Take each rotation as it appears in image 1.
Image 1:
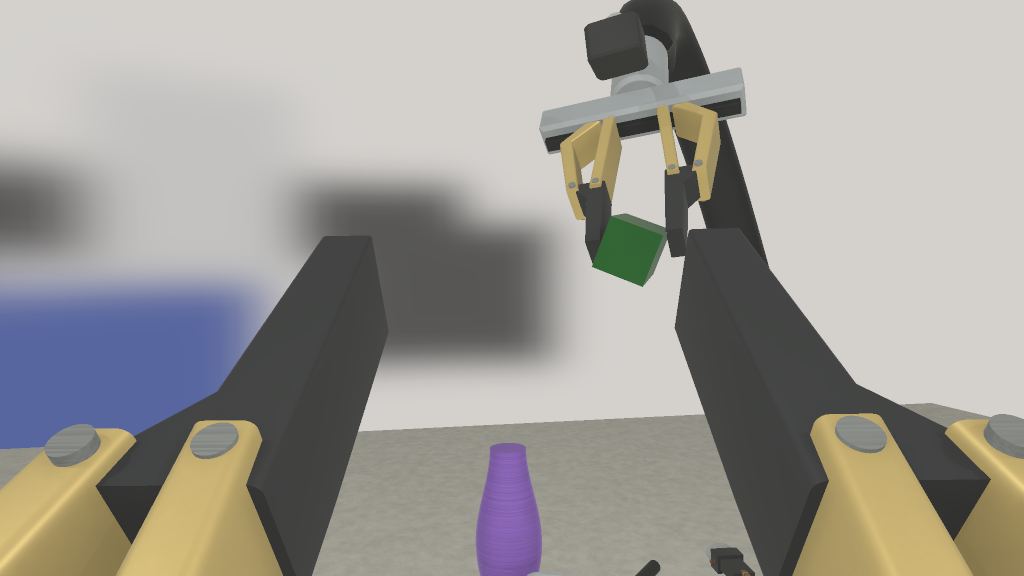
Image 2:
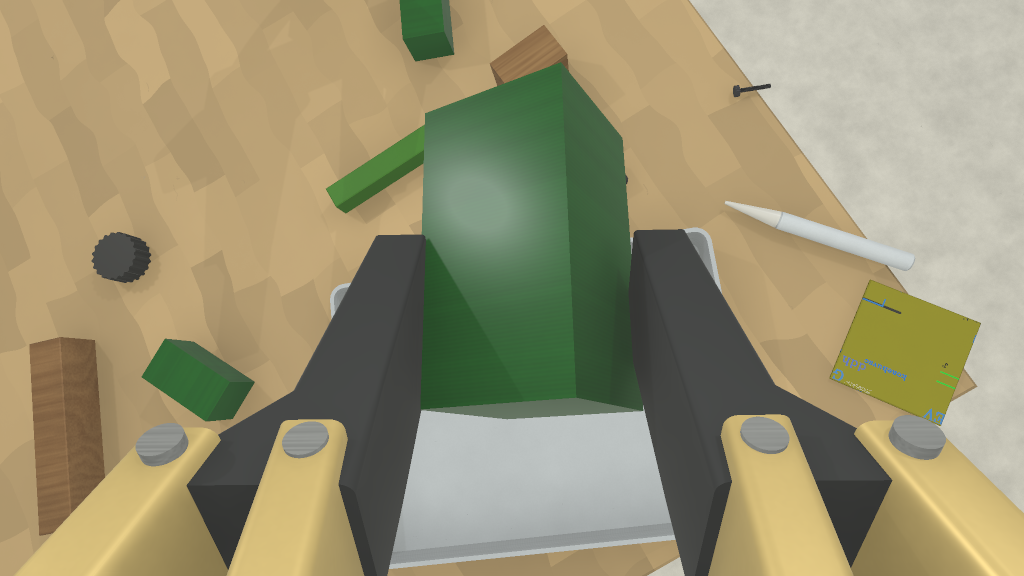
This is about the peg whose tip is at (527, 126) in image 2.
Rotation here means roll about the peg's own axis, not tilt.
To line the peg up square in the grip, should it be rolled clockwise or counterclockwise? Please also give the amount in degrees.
28.7° counterclockwise
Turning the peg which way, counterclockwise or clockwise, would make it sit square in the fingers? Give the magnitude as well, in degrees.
28.7° counterclockwise
